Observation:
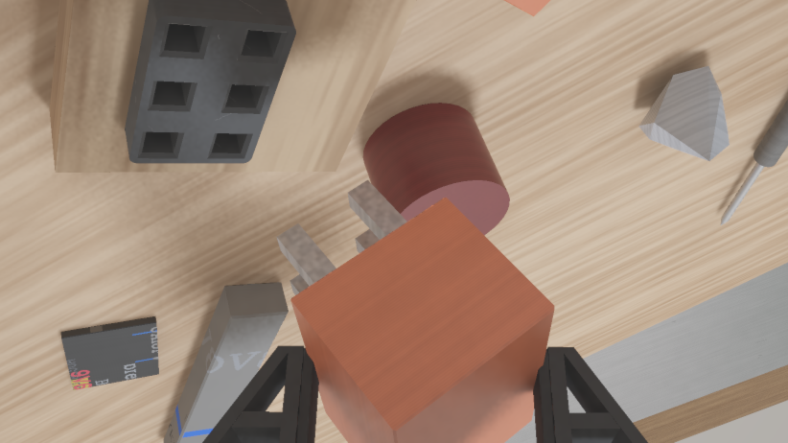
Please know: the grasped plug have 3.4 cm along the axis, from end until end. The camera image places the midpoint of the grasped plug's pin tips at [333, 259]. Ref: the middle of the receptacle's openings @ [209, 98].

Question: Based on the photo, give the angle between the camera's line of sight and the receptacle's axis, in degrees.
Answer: 47

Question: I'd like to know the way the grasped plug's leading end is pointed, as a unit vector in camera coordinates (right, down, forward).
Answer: [-0.62, -0.62, 0.49]

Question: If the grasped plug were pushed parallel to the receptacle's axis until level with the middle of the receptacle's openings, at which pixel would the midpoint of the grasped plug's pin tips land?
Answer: [289, 110]

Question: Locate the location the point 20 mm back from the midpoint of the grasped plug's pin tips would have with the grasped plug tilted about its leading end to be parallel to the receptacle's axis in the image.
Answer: [369, 376]

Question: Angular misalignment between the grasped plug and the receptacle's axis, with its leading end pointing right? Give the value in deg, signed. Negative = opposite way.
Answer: -20

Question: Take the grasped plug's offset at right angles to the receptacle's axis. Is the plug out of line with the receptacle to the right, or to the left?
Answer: right

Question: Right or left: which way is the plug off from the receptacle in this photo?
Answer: It's off to the right.

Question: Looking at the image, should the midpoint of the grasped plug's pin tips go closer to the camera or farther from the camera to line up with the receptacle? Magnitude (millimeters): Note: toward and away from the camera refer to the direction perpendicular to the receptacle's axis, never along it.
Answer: 7.9 mm closer

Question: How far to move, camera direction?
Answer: 7.9 mm toward the camera.

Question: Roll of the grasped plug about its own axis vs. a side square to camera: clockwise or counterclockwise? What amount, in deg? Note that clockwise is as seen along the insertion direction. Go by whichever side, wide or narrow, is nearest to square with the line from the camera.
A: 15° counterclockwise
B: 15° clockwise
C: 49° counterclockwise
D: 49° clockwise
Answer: B

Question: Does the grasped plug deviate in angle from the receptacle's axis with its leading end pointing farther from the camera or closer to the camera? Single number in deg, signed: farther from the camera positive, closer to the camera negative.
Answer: 2

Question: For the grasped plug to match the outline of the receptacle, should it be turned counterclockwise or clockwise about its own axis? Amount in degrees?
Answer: 23° clockwise

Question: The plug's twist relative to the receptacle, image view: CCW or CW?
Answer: CCW

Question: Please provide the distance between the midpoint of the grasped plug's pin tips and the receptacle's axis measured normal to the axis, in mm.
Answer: 14.7
